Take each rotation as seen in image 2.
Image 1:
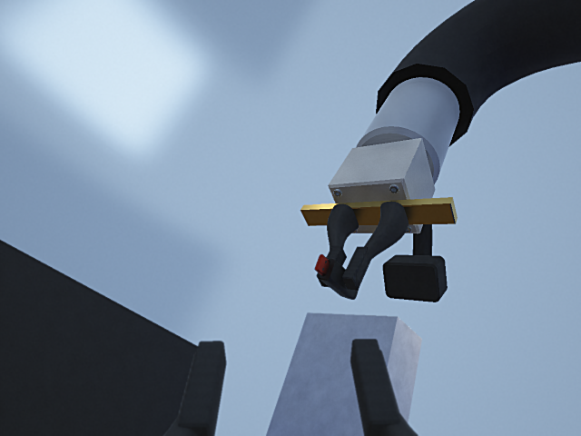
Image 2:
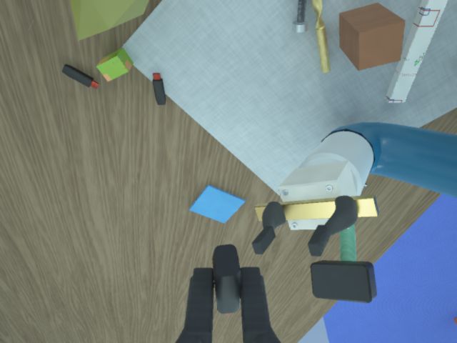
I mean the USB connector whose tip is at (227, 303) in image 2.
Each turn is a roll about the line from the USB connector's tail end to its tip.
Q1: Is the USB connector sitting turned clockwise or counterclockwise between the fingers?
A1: counterclockwise
